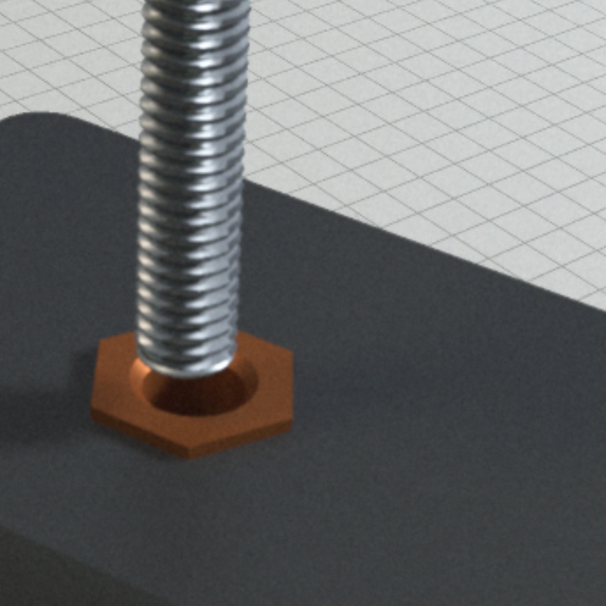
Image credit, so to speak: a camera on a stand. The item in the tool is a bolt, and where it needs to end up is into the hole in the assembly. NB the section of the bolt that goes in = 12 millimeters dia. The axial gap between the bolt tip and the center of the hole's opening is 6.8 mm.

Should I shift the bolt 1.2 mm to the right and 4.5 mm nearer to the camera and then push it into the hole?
No. That move goes the wrong way. Swing the bolt's back end 3.0 degrees nearer to the camera, pivoting on its tip. Move the bolt 1.2 mm to the right and 4.5 mm further from the camera. Then push it straight in.
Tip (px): [185, 353]
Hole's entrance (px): [194, 378]
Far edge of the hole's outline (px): [195, 348]
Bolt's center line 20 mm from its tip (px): [190, 202]
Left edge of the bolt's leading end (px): [136, 351]
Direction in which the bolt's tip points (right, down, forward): [-0.07, 0.86, 0.50]
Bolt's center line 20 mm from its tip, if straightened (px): [193, 207]
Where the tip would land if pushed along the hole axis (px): [182, 400]
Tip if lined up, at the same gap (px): [197, 332]
